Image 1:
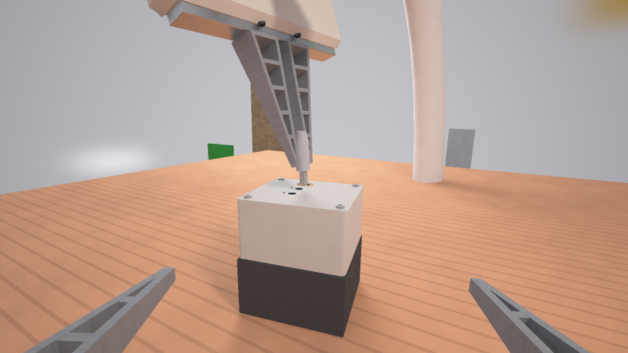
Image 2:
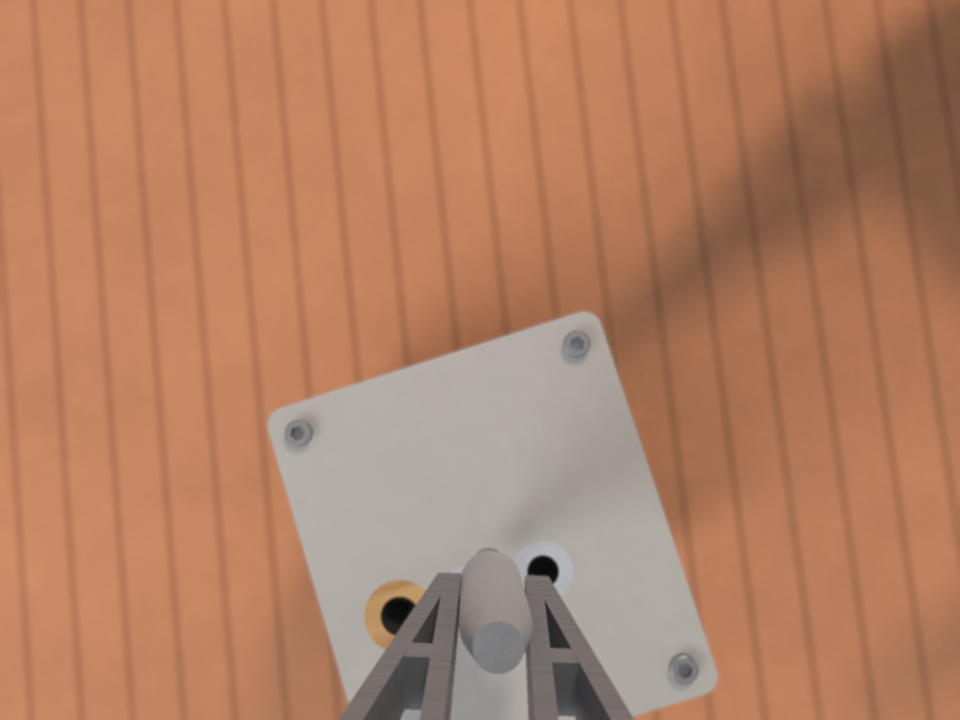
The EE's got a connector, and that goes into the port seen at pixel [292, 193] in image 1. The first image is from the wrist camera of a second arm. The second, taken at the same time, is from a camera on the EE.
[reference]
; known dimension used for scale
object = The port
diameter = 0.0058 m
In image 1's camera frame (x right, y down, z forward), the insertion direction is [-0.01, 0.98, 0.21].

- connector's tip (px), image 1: [303, 185]
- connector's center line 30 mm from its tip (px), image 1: [301, 142]
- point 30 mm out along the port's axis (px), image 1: [292, 149]
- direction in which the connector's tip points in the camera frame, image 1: [0.04, 0.97, 0.24]
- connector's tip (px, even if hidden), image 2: [488, 562]
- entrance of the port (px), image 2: [543, 571]
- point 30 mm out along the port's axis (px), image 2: [555, 628]
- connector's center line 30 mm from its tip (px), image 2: [495, 625]
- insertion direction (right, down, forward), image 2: [0.04, 0.06, 1.00]
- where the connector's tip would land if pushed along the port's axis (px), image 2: [489, 556]
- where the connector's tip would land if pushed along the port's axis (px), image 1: [303, 191]

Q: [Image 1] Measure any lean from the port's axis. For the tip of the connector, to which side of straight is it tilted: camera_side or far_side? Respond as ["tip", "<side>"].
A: ["tip", "far_side"]

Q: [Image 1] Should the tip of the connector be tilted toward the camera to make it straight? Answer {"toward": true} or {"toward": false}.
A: {"toward": true}

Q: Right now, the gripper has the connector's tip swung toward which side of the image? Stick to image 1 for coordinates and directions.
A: Right

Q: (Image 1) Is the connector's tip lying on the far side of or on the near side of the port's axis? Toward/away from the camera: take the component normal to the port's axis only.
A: far side
